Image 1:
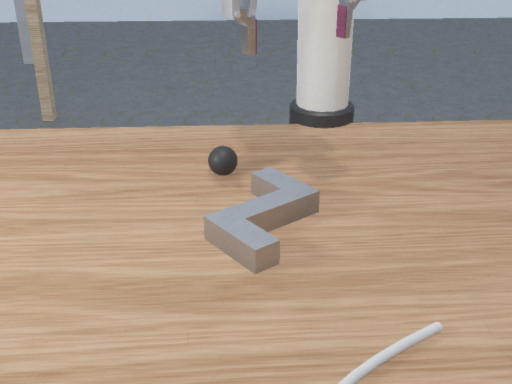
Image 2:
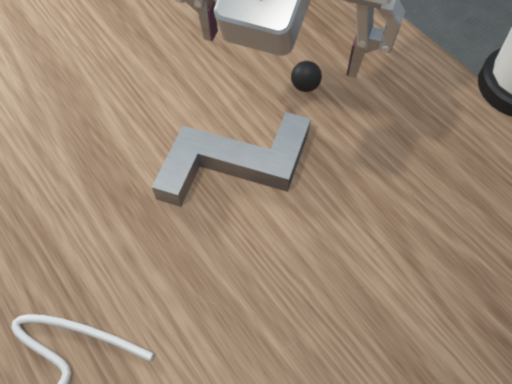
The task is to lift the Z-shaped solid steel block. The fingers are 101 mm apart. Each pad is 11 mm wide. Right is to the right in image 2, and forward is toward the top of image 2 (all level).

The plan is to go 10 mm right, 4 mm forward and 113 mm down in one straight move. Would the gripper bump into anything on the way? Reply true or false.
false
